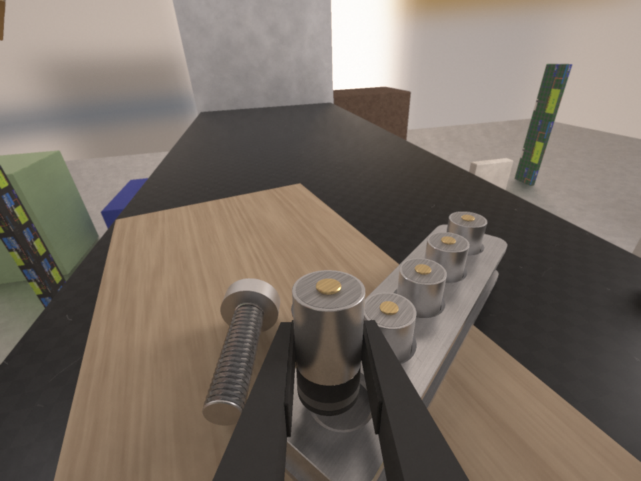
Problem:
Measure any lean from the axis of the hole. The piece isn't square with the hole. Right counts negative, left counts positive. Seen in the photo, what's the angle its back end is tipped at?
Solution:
-2°
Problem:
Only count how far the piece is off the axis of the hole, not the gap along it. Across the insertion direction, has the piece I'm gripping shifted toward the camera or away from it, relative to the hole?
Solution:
It has shifted toward the camera.
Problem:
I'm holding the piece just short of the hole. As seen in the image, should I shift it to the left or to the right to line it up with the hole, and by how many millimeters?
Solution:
To the right, 5.7 mm
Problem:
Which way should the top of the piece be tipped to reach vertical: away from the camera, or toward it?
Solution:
toward
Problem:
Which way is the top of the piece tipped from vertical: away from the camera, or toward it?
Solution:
away
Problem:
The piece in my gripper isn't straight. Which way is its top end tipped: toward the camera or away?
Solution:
Away from the camera.
